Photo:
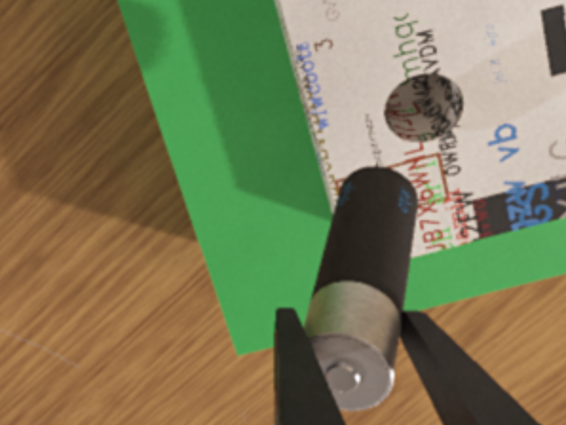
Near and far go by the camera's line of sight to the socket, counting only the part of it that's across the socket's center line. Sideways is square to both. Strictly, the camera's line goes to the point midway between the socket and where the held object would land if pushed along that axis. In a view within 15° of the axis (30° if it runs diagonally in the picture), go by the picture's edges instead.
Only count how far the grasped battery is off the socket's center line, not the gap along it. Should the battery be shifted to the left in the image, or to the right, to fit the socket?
It should be shifted to the right.

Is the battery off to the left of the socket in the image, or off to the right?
It's off to the left.

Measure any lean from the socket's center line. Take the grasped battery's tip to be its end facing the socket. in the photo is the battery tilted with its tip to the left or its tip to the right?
right

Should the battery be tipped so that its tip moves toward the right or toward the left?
Its tip should move toward the left.

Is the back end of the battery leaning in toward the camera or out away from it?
toward

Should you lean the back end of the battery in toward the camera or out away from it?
away

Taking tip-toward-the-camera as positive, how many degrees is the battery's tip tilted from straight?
-10 degrees

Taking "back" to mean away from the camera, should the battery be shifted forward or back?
forward

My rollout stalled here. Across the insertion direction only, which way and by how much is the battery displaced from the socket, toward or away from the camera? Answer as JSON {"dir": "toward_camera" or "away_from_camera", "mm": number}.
{"dir": "away_from_camera", "mm": 4}

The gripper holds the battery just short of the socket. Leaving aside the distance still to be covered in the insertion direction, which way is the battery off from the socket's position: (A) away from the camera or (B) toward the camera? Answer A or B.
A
